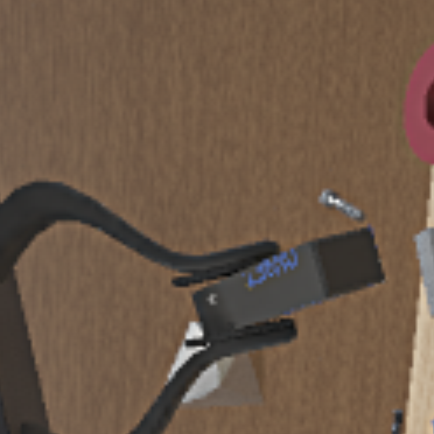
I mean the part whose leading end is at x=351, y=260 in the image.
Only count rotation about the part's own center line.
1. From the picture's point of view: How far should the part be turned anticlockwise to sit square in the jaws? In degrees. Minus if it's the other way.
-7
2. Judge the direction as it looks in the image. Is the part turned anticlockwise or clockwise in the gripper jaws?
anticlockwise
